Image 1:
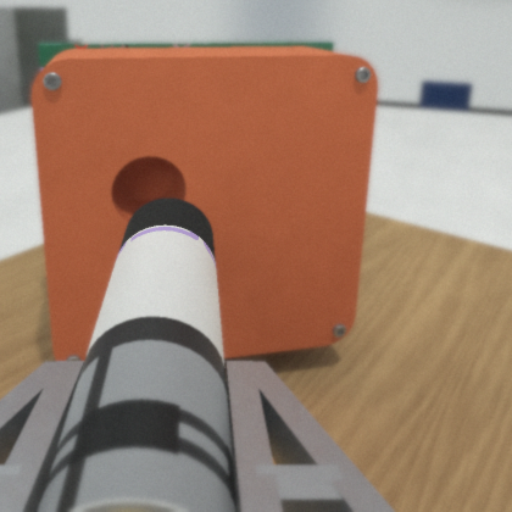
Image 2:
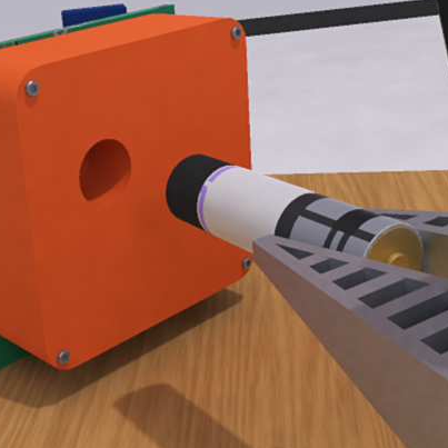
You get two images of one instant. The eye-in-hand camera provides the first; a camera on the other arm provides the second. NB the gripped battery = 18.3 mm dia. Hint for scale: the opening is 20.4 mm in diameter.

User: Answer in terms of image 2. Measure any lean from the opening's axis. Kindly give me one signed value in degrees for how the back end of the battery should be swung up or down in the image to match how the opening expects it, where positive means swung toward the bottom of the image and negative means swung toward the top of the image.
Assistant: -4°
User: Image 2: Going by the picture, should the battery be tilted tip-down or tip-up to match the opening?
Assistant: tip-down
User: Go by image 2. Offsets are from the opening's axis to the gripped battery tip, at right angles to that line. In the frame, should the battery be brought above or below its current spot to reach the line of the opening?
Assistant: Below
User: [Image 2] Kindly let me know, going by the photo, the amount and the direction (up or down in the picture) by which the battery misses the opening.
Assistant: Up, 3 mm
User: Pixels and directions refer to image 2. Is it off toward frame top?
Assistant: Yes
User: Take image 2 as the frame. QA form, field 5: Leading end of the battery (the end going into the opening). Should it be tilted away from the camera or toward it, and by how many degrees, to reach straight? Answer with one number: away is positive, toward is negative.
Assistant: -9°
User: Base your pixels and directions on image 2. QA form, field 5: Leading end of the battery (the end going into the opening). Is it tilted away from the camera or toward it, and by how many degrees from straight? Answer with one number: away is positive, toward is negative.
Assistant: 9°
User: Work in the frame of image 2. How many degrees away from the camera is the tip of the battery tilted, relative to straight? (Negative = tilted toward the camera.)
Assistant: 9°
